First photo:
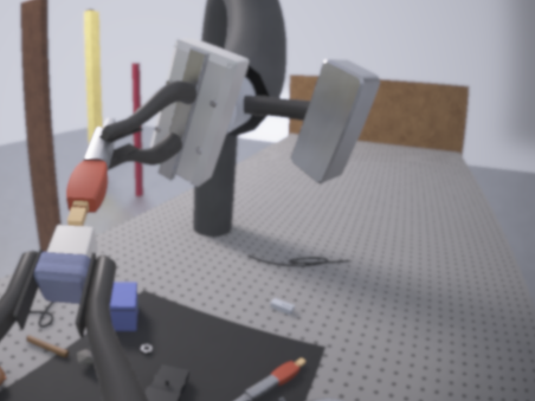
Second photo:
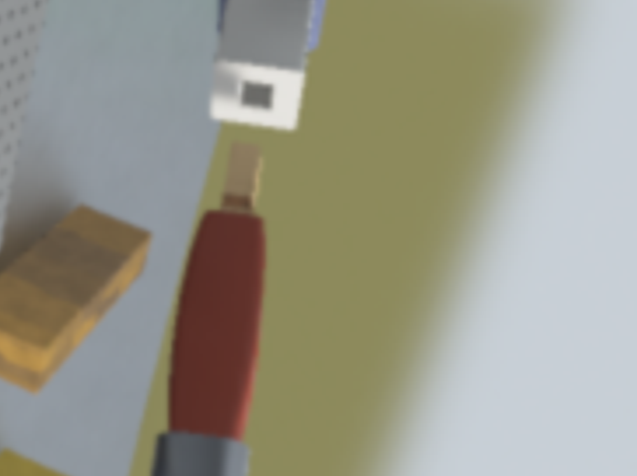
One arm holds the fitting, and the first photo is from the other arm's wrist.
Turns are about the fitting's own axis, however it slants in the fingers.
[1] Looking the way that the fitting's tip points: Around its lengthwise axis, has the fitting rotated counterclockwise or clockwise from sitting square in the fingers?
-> clockwise
